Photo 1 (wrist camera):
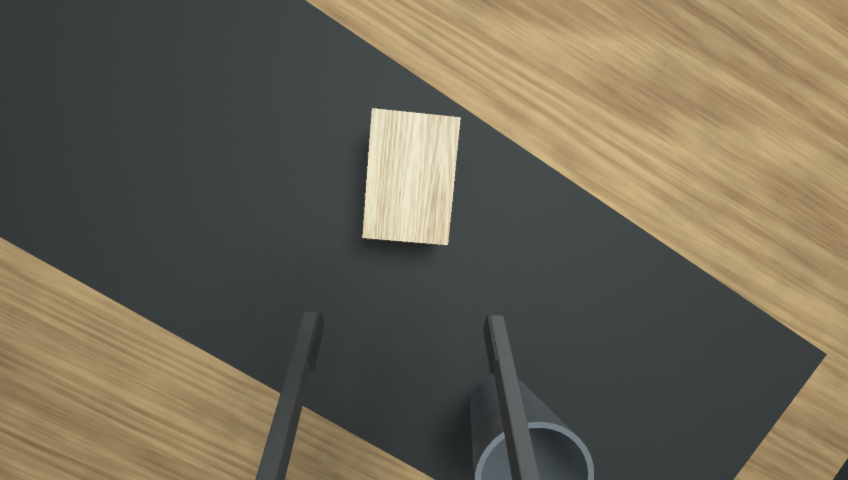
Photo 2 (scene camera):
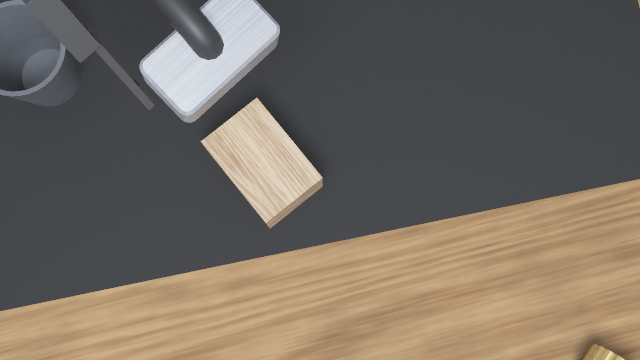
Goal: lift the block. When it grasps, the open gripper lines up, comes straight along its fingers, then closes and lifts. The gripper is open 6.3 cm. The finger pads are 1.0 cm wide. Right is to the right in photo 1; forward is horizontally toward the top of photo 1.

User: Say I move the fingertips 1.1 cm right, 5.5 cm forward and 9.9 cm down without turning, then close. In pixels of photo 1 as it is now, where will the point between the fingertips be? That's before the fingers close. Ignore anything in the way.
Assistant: (422, 187)

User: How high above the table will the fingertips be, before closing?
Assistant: 3.1 cm

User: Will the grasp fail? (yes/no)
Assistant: yes

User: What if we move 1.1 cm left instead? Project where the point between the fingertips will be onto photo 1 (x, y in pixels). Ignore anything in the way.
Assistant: (376, 320)

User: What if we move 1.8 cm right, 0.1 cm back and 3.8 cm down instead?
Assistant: (441, 296)

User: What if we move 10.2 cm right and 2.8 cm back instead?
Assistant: (653, 381)

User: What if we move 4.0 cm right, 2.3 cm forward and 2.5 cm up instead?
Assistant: (529, 275)

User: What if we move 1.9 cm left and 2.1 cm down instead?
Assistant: (362, 305)

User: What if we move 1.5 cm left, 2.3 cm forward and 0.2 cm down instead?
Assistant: (365, 261)

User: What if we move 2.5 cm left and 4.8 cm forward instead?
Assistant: (338, 196)

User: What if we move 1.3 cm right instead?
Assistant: (437, 319)
